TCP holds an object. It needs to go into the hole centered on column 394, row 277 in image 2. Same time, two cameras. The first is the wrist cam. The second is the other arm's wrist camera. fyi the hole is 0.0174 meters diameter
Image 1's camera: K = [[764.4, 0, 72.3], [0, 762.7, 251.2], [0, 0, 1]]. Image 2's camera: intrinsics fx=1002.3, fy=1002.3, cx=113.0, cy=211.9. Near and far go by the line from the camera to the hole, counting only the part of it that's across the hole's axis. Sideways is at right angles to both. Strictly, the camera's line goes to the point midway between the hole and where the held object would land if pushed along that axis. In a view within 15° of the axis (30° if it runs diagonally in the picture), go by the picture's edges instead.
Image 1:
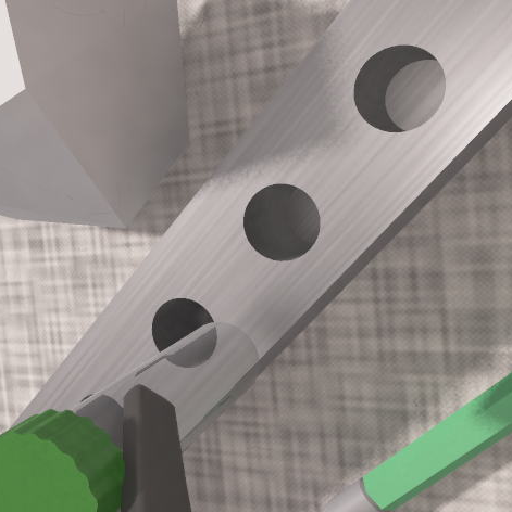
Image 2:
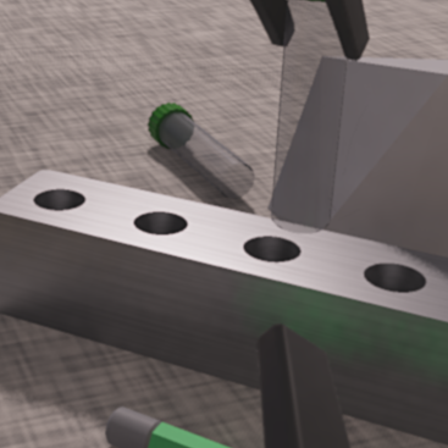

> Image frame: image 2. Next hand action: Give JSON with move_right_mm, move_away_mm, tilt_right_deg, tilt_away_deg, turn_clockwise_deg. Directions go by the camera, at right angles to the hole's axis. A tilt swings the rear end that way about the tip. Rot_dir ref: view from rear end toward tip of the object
{"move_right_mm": 27.5, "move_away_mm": 7.4, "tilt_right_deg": 0, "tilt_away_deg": 3, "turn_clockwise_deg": 0}
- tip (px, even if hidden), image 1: [223, 358]
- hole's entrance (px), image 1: [280, 222]
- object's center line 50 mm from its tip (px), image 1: [115, 441]
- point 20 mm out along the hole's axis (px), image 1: [249, 231]
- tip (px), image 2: [300, 221]
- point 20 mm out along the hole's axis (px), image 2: [404, 213]
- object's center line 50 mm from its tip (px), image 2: [316, 47]
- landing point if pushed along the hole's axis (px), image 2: [294, 276]
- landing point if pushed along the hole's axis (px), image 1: [251, 340]
